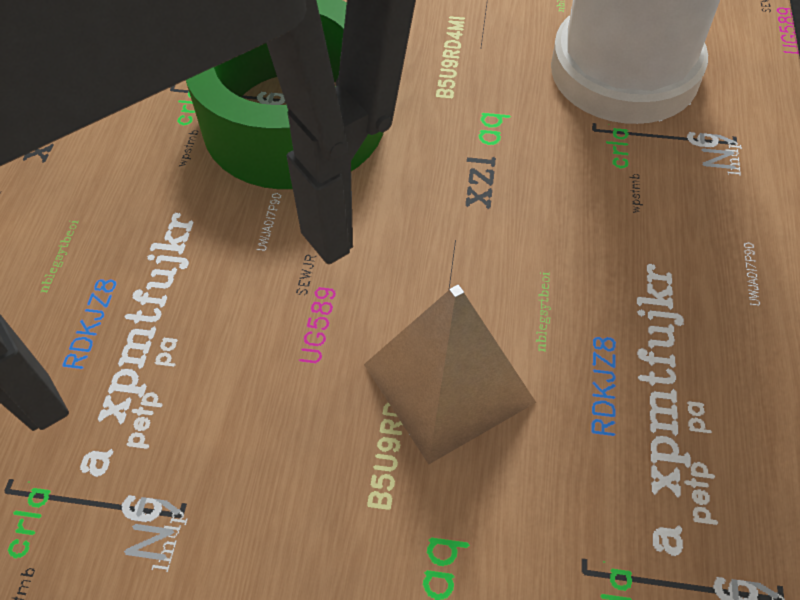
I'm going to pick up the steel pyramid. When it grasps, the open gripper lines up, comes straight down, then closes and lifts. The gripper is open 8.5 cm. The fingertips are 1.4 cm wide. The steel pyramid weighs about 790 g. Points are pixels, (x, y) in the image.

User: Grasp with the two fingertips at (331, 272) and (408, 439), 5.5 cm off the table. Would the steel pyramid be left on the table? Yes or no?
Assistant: Yes
